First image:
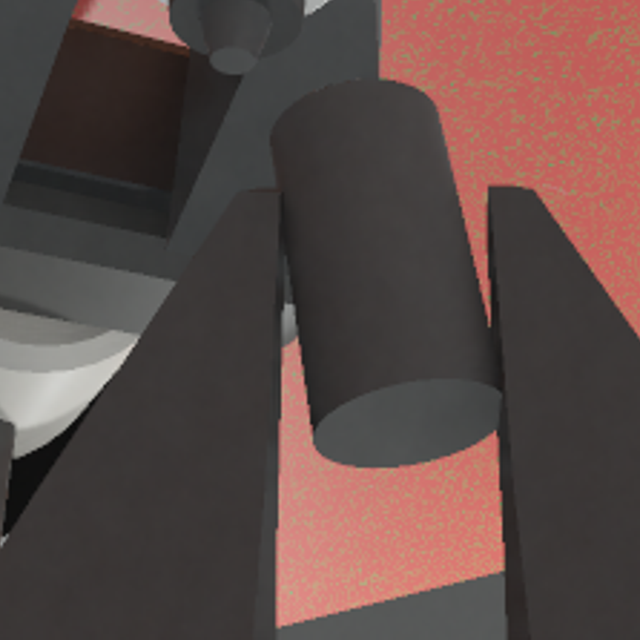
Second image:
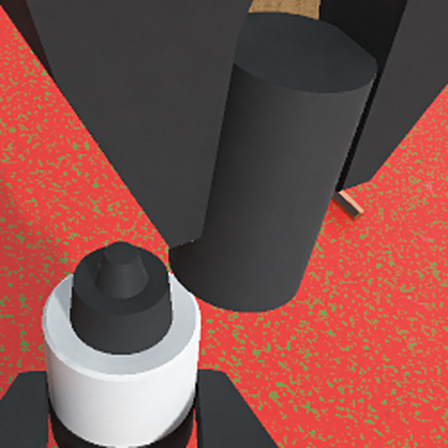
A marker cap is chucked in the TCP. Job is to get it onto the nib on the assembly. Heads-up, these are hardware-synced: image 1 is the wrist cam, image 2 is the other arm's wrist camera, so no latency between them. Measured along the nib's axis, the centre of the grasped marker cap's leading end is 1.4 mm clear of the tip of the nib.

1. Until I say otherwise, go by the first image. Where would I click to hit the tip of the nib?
[232, 60]
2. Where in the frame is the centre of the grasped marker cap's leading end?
[354, 129]
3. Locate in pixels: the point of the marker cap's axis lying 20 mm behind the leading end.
[389, 312]
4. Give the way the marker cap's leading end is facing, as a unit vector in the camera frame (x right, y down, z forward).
[-0.16, -0.74, 0.66]
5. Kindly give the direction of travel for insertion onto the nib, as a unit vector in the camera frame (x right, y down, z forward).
[0.00, -0.75, 0.66]
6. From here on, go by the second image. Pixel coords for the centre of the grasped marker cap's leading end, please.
[234, 266]
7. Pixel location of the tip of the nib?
[120, 252]
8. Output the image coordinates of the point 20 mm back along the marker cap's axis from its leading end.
[272, 134]
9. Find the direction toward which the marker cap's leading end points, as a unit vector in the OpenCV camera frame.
[-0.13, 0.76, 0.64]
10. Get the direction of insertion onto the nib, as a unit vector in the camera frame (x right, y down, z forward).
[0.01, 0.72, 0.69]
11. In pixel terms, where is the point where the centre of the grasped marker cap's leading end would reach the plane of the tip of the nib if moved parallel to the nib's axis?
[233, 274]
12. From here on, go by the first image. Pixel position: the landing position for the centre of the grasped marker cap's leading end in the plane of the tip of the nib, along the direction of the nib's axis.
[354, 117]
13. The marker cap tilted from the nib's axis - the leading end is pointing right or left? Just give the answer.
Left
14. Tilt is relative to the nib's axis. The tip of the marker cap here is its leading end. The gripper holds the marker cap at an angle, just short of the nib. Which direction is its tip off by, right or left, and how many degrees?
Left, 9 degrees
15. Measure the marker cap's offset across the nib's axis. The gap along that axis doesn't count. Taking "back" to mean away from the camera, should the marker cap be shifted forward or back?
forward
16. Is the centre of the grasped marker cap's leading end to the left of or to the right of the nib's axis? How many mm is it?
12 mm right
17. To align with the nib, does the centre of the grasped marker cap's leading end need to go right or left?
Left
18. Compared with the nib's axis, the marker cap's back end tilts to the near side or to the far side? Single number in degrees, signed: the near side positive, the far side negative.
1
